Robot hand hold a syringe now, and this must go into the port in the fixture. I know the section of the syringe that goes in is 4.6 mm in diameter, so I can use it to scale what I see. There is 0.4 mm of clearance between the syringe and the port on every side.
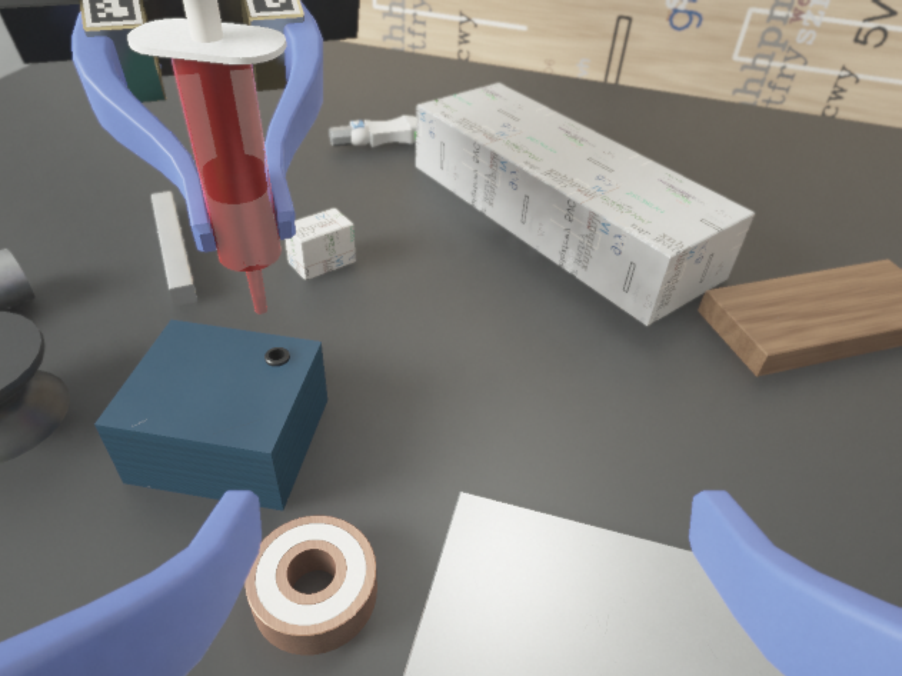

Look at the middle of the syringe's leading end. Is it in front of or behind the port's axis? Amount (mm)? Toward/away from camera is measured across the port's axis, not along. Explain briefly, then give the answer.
Leading end at (261, 310), port at (276, 354)
Gap along the axis ≈ 22.3 mm
Pushed straight in, it lands at (271, 360)
Its miss has a component of 5.1 px toward the viewer
Scale that way ≈ 2.01 px/mm
Offset = 5.1 / 2.01 = 2.5 mm
=> 2.5 mm in front

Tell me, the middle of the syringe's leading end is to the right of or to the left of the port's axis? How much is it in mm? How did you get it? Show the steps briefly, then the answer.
Leading end at (261, 310), port at (276, 354)
Gap along the axis ≈ 22.3 mm
Pushed straight in, it lands at (271, 360)
Its miss has a component of 6.8 px to the left
Scale that way ≈ 3.04 px/mm
Offset = 6.8 / 3.04 = 2.2 mm
=> 2.2 mm left

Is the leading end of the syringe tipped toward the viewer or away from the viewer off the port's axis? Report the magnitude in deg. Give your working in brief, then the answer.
If it were straight, the syringe would be seen about 51° from end-on
It's seen about 50° from end-on
Its rear end leans 51 - 50 = 1° toward the viewer, so its leading end points away from the viewer
=> 1° away
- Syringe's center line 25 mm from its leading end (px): (248, 244)
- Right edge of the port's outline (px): (284, 353)
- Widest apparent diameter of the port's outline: 17 px
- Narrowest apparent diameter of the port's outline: 11 px
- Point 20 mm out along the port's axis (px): (268, 309)
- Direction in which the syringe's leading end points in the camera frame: [-0.04, 0.72, 0.69]
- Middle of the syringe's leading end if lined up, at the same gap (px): (267, 304)
